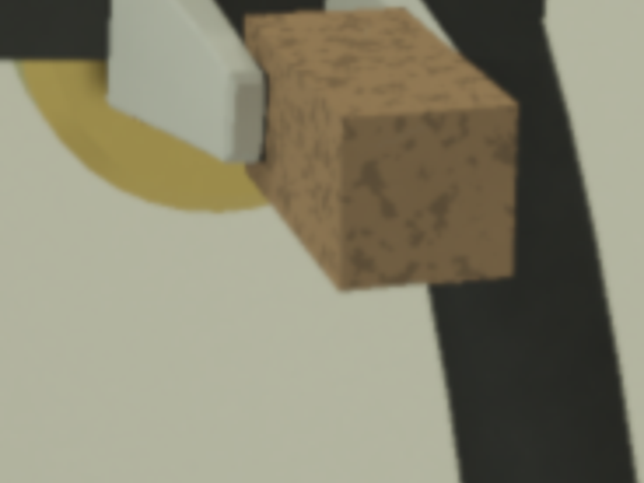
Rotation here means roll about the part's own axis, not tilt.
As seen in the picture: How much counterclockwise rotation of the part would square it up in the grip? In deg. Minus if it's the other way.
-4
